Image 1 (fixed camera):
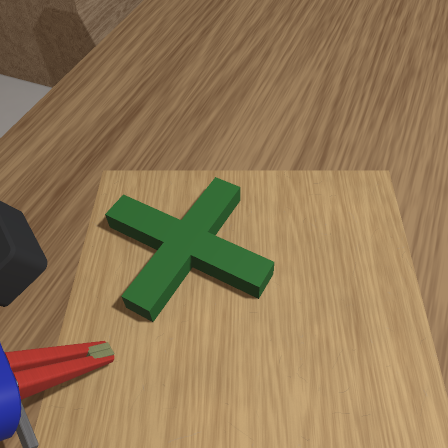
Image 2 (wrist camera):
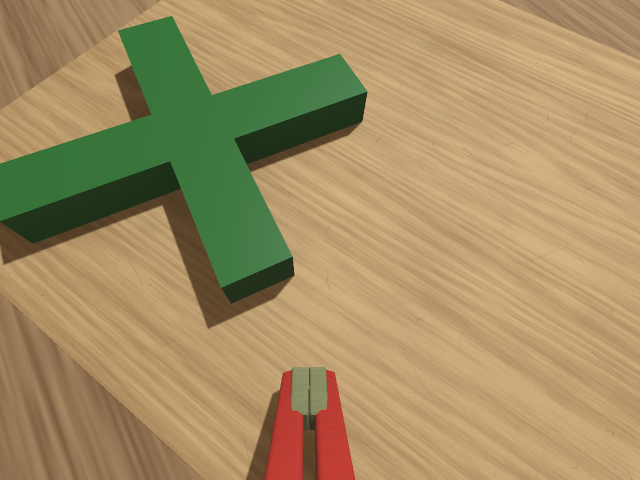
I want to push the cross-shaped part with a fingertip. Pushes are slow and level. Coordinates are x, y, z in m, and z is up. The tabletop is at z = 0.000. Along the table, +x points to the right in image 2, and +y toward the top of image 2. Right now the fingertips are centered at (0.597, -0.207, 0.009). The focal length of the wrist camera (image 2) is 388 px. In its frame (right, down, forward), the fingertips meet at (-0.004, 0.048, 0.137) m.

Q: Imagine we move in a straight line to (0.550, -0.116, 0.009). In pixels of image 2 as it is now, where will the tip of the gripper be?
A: (209, 162)

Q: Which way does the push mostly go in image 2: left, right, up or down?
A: up

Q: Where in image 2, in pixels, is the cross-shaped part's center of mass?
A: (197, 141)

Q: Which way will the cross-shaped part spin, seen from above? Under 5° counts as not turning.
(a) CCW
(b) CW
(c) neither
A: c
